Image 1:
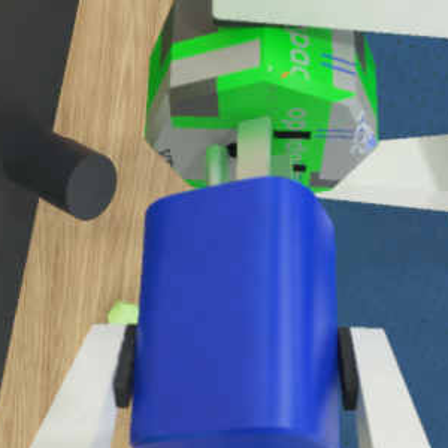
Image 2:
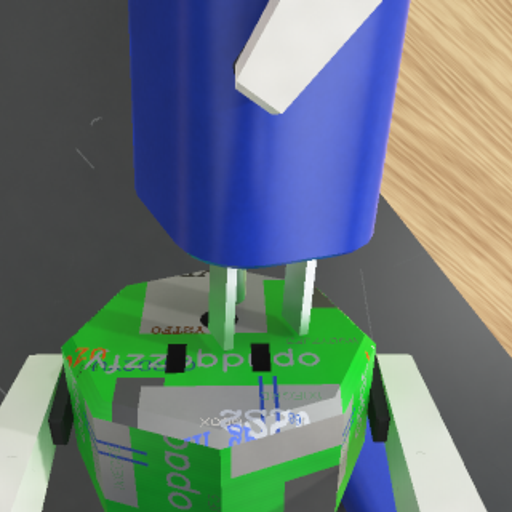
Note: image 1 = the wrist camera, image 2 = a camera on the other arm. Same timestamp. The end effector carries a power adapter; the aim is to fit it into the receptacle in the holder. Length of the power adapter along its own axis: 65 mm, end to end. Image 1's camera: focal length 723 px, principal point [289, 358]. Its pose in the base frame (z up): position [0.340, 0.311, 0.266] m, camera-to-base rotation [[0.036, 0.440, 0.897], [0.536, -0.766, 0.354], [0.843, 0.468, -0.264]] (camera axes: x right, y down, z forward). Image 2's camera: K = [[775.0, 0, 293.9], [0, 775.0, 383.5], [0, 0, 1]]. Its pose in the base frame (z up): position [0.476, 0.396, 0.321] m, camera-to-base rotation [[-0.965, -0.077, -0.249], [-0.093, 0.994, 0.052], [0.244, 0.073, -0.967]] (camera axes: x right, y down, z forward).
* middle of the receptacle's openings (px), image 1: [266, 151]
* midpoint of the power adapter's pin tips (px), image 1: [243, 144]
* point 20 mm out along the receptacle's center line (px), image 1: [265, 237]
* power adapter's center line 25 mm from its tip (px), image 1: [241, 253]
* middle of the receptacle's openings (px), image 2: [218, 339]
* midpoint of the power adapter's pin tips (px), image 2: [244, 317]
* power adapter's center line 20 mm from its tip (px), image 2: [251, 199]
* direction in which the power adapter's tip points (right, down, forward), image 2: [-0.09, 0.80, 0.59]
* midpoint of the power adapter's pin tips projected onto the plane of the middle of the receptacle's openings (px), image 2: [244, 322]
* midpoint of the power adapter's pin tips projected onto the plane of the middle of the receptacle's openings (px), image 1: [243, 139]
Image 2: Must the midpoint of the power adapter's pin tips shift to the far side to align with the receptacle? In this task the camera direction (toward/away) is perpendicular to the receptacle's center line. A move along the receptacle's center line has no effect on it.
no
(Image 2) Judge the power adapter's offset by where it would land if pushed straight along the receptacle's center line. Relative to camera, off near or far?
Far
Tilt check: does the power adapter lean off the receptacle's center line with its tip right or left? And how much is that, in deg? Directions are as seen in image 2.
3° left
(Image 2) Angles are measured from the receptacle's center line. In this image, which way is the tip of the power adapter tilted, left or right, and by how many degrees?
Left, 3 degrees
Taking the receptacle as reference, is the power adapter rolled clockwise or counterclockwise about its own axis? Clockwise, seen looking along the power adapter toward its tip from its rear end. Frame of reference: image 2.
counterclockwise
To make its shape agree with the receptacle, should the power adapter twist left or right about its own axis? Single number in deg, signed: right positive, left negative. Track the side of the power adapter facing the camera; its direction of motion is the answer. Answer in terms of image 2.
-23
